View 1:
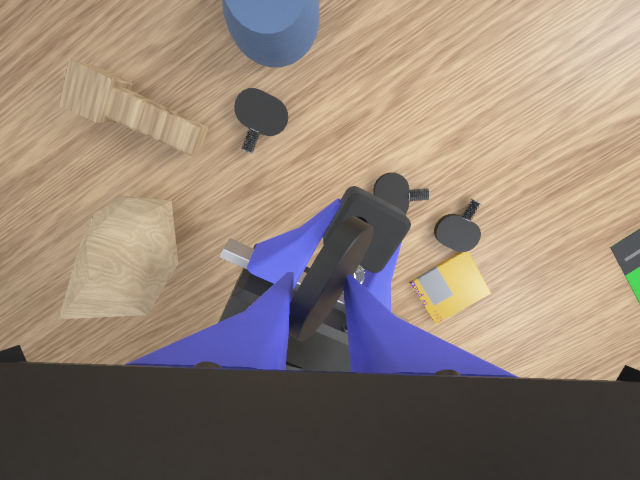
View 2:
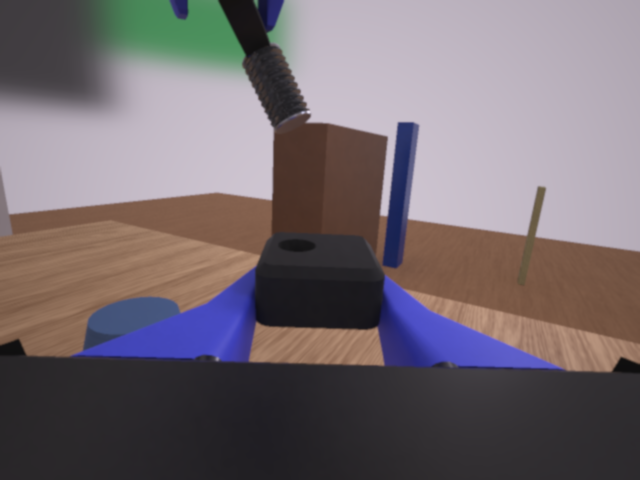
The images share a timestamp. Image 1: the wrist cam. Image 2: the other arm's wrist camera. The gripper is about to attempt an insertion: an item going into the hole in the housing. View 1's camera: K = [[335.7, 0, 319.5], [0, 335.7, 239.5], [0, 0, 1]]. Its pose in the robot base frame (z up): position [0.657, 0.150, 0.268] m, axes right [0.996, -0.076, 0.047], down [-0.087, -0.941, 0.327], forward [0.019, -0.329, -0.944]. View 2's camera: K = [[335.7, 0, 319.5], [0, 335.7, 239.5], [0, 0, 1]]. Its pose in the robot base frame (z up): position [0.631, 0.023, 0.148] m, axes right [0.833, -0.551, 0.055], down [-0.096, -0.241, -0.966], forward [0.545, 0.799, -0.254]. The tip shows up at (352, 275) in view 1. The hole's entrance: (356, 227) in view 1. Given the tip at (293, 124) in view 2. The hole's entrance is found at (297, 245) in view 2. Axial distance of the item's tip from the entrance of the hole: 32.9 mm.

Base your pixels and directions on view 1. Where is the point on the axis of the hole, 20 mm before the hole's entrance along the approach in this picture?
(362, 244)
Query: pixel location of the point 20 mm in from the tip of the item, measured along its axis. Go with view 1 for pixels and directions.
(338, 277)
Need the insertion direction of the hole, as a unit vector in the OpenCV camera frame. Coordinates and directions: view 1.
[-0.01, -0.38, 0.93]
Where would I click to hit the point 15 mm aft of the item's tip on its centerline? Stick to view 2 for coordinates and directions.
(264, 63)
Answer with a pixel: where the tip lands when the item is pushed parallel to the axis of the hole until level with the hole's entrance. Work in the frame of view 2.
(290, 255)
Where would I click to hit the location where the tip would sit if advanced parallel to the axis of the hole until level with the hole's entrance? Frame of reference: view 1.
(345, 241)
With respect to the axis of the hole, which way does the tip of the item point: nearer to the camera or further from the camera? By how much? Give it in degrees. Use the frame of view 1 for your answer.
Further, 29°
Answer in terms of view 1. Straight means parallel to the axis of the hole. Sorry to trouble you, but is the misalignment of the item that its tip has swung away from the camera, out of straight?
Yes
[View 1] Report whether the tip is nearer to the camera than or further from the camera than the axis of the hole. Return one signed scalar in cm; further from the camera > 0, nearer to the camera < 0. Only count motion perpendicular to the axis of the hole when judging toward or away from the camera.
+0.5
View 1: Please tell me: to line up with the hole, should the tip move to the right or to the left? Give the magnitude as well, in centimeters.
Right, 0.7 cm
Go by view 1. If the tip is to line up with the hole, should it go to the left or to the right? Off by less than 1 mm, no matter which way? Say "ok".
Right
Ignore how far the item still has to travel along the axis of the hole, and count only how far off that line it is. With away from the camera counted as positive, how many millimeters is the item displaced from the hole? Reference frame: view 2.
-9 mm
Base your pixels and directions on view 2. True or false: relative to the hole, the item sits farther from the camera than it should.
False
